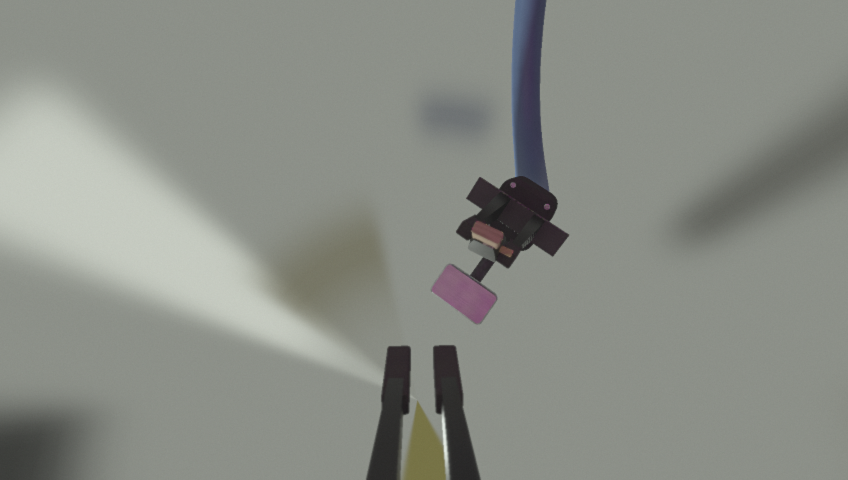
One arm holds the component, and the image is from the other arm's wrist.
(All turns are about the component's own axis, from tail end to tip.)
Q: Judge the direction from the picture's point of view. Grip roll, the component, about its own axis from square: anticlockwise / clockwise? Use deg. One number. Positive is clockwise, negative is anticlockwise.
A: -9
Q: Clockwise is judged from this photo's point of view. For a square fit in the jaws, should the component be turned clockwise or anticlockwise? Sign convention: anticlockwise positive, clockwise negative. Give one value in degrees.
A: -9
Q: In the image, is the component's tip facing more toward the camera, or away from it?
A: toward
